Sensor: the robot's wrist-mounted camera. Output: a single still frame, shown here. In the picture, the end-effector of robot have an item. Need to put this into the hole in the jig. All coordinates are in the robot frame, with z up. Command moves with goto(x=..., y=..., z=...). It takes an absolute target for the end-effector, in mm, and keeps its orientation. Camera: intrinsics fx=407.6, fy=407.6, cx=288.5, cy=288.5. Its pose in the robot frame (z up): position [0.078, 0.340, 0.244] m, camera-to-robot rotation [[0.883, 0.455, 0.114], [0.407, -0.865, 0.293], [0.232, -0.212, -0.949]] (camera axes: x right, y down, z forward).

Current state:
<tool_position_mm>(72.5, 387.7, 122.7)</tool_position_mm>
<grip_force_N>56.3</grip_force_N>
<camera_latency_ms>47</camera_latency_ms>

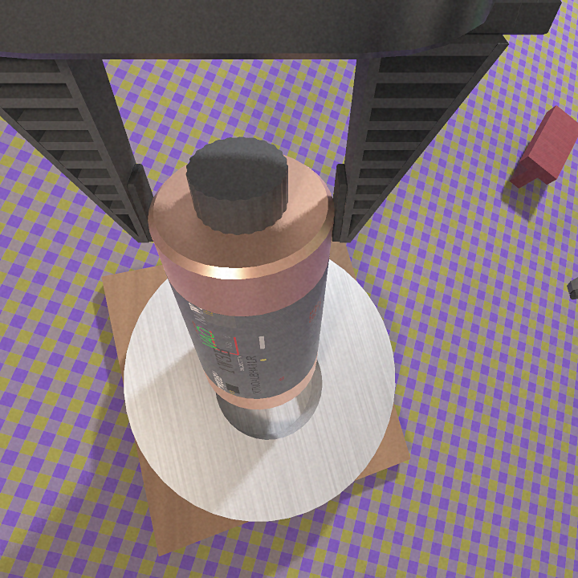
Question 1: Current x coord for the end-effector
72.5
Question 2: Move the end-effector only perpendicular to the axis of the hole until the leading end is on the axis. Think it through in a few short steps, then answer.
Now at (72.5, 387.7, 122.7)
Move by (11.9, -8.1, 0.0)
x: 72.5 + 11.9 = 84.4
y: 387.7 - 8.1 = 379.6
z: 122.7 + 0.0 = 122.7
So: goto(x=84.4, y=379.6, z=122.7)
